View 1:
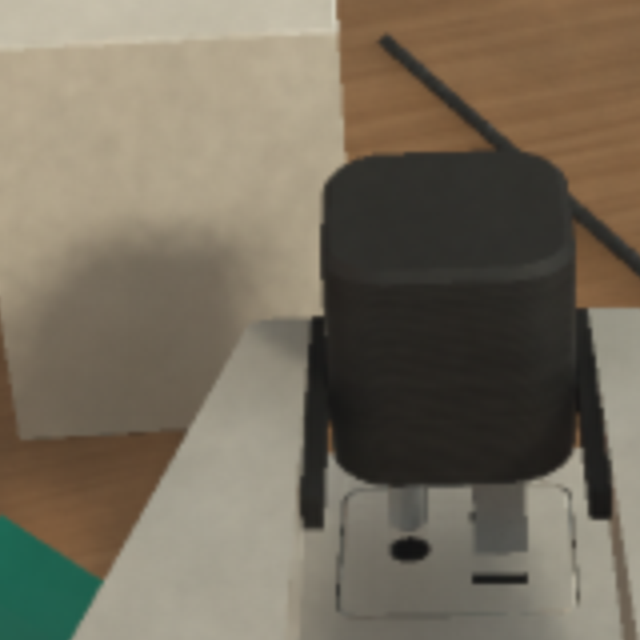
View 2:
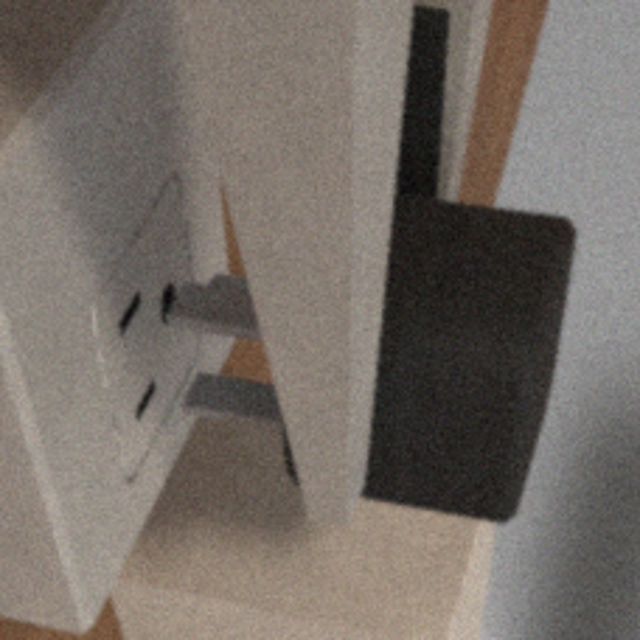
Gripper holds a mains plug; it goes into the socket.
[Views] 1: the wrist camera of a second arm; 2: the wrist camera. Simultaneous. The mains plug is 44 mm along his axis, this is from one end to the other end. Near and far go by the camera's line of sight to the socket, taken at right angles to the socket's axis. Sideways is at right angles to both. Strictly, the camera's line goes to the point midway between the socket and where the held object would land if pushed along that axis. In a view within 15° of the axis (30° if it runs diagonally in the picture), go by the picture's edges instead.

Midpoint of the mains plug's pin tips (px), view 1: (456,520)
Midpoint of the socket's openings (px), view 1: (457,548)
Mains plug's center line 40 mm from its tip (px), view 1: (447,236)
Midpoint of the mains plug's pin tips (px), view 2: (195,322)
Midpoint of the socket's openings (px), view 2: (152,332)
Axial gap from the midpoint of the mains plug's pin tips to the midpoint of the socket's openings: 0.62 cm
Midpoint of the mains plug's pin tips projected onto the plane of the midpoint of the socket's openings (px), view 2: (149,314)
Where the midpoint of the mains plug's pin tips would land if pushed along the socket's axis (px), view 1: (458,561)

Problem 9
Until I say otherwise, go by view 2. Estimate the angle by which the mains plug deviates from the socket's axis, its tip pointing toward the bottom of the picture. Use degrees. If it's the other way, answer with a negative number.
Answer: 1

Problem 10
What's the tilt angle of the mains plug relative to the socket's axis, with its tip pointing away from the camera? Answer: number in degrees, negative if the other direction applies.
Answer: 1

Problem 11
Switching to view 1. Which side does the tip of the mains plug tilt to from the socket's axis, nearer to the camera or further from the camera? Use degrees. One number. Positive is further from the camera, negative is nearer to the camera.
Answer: 1

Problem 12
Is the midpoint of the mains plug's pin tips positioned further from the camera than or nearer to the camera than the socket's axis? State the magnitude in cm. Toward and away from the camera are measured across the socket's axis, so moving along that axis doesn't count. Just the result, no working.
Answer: Nearer, 0.26 cm

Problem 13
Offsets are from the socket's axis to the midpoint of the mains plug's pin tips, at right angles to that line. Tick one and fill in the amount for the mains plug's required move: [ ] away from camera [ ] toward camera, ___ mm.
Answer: Away from camera, 2.6 mm
